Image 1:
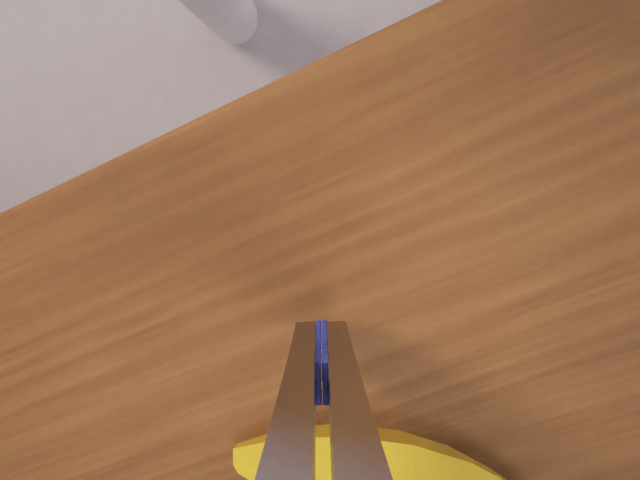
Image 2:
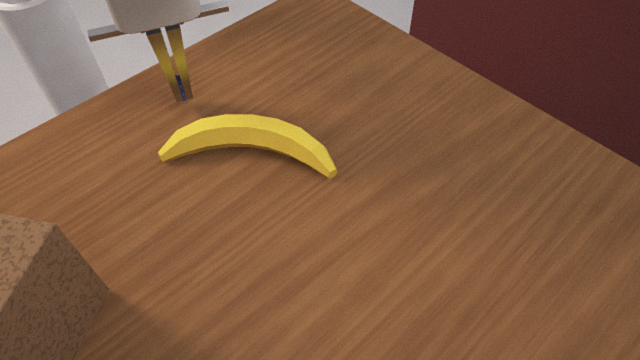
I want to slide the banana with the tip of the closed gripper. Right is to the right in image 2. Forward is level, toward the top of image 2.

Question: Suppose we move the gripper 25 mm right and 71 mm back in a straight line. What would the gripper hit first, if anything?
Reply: The banana
